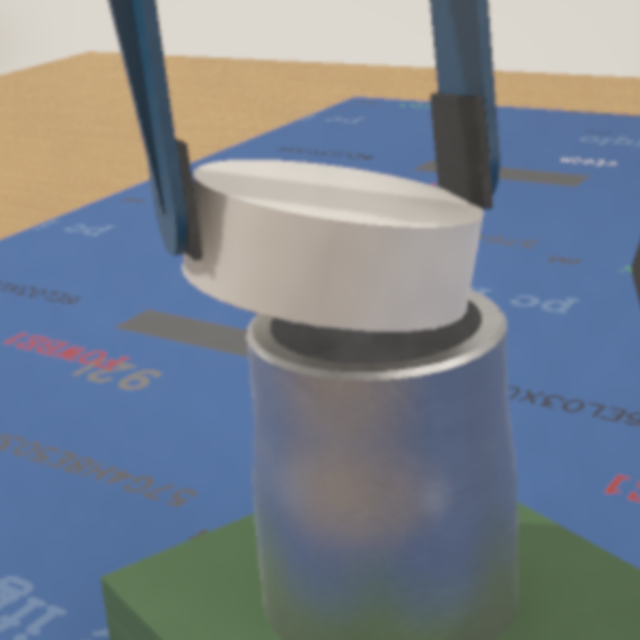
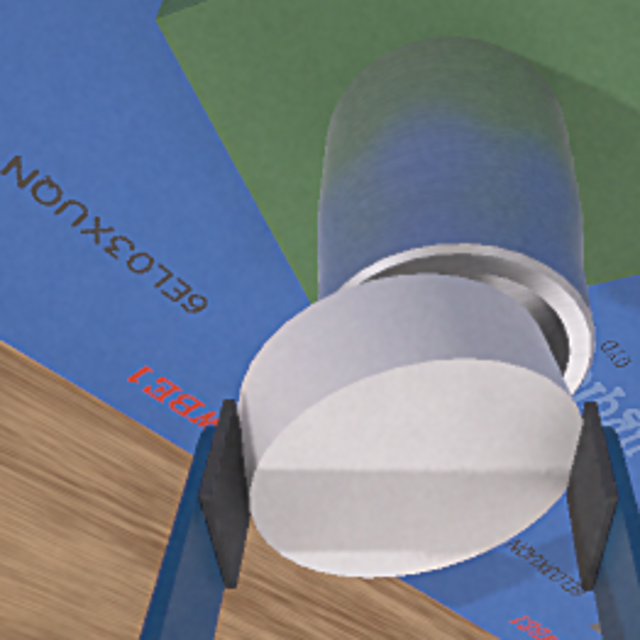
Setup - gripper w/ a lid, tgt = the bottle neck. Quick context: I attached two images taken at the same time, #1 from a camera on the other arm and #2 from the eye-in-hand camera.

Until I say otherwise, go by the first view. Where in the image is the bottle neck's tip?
[374, 319]
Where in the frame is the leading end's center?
[324, 285]
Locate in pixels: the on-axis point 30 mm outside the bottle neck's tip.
[367, 180]
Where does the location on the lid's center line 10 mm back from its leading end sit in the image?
[331, 238]
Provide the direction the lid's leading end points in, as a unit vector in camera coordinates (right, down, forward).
[-0.13, 0.96, 0.24]
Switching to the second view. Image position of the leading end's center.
[397, 401]
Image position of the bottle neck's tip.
[453, 362]
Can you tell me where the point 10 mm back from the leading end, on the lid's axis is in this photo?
[409, 442]
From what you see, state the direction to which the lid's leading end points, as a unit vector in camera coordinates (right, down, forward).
[-0.22, -0.78, 0.58]
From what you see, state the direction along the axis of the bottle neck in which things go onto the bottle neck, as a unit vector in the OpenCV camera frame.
[0.00, -0.82, 0.58]
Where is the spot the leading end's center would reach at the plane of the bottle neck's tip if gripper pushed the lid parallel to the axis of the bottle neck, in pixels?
[398, 364]
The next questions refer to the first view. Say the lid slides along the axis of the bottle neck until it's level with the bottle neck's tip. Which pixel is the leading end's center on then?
[327, 329]
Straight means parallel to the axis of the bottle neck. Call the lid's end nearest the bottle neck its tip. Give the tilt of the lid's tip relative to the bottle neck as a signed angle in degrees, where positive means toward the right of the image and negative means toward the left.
-12°
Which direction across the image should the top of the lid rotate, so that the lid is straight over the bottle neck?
Left
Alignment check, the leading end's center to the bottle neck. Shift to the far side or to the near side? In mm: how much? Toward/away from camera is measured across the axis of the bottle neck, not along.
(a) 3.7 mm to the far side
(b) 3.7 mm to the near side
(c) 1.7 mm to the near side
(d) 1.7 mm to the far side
a
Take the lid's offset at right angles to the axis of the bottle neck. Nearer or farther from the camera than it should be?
nearer
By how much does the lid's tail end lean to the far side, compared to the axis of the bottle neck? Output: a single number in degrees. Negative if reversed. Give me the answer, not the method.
6
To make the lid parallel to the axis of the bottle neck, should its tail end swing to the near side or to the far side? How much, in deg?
Near side, 6 deg
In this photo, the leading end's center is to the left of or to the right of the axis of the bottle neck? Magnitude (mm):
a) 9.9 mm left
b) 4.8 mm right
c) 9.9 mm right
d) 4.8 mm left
a
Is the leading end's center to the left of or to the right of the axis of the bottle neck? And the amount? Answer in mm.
Left, 9.9 mm
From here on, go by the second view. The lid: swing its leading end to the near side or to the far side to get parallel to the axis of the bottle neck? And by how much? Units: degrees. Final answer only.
Near side, 1 deg
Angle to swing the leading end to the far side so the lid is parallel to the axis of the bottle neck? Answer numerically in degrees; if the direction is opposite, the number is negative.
-1
